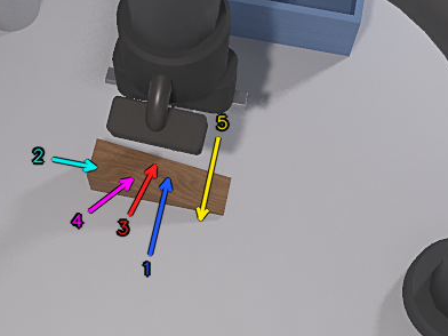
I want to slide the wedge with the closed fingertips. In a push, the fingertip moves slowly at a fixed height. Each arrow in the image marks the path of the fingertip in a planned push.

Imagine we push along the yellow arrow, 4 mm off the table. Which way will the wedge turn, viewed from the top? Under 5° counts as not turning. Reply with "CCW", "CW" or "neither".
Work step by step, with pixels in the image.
The push goes from [218, 138] to [200, 218].
In the image, it goes mostly down.
The center of mass is at [142, 176].
The push's line passes right of the center of mass.
Pushing down, right of the center of mass, turns it clockwise.
Answer: CW
